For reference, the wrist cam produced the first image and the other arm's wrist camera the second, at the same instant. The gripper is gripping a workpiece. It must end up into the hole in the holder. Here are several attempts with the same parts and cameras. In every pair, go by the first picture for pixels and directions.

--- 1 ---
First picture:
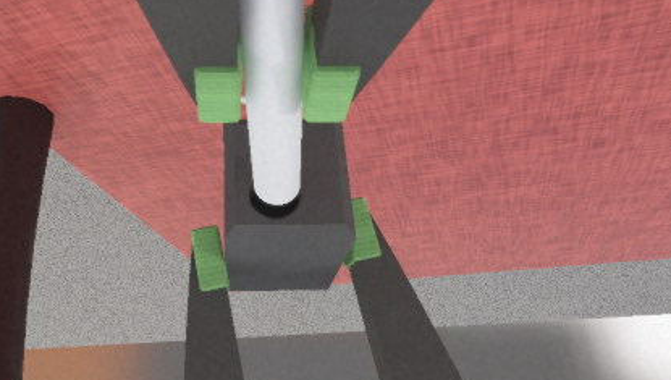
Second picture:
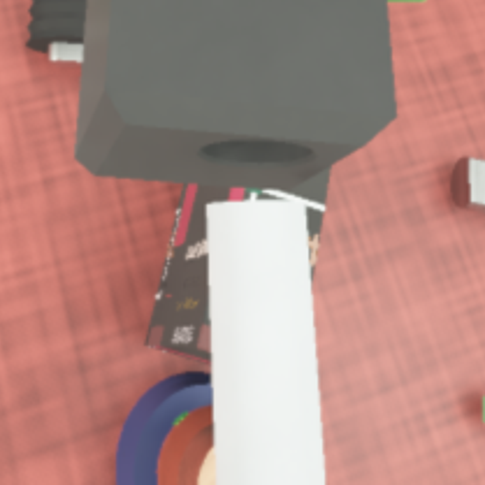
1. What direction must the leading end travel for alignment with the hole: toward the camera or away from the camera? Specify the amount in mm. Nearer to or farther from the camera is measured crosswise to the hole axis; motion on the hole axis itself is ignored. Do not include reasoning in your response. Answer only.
away, 0.1 mm
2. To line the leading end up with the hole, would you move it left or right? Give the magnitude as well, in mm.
left, 0.2 mm
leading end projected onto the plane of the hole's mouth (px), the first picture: (275, 192)

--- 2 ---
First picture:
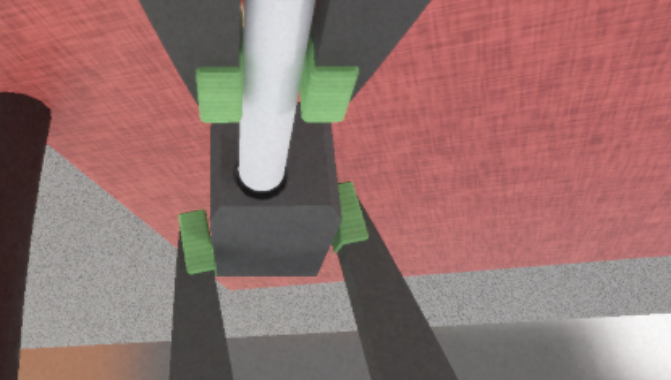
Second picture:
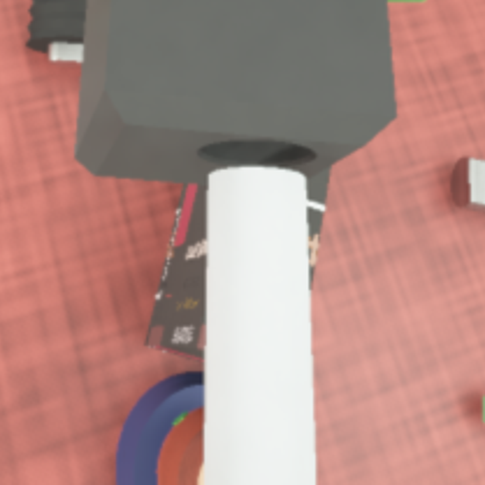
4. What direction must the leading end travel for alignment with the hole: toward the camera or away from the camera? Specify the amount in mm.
0.0 mm
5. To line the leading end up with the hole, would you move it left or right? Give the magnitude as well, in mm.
0.0 mm
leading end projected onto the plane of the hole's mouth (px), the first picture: (260, 174)

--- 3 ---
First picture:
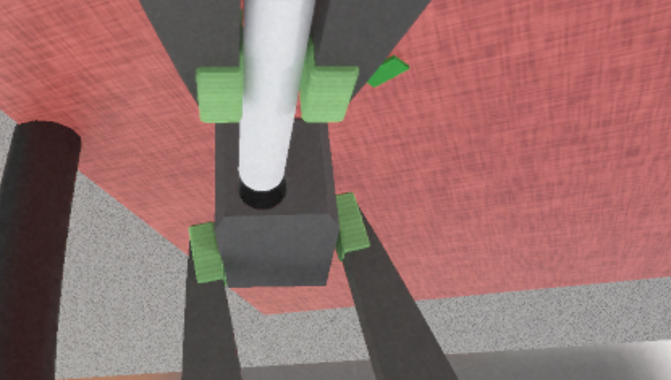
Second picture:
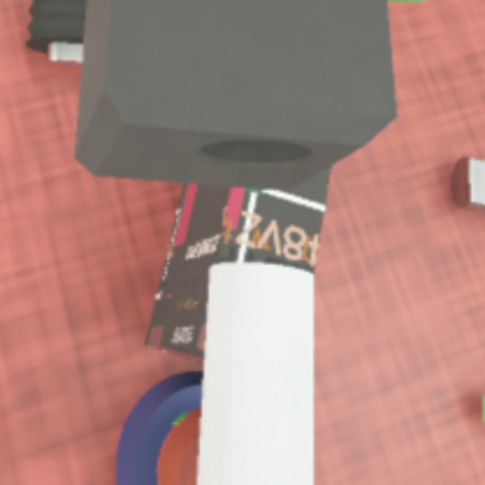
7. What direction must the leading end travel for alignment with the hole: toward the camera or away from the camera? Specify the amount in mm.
away, 1.5 mm
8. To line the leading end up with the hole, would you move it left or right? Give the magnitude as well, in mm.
0.0 mm
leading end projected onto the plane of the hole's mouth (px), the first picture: (262, 191)

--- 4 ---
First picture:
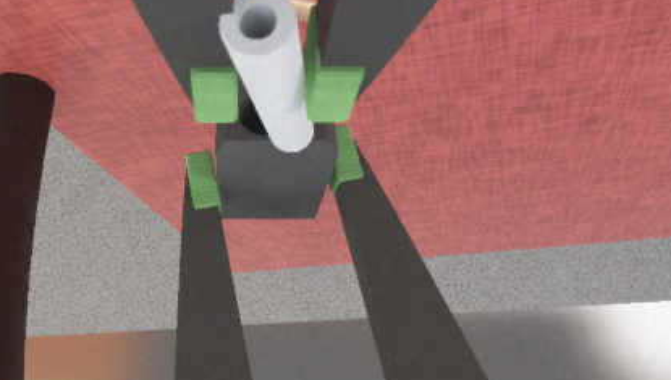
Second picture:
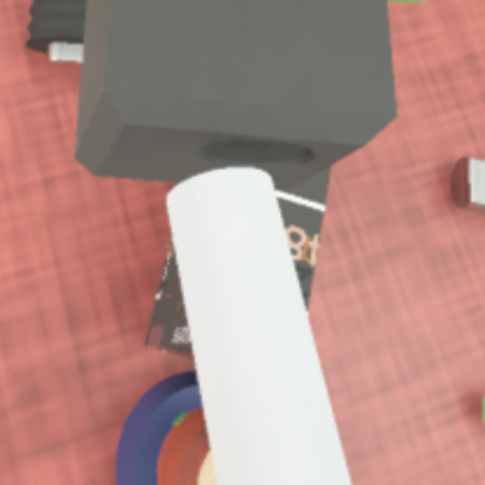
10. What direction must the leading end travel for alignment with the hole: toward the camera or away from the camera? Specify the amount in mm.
away, 6.3 mm
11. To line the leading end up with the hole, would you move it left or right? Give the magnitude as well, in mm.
left, 6.8 mm
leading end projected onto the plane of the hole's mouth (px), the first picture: (289, 141)
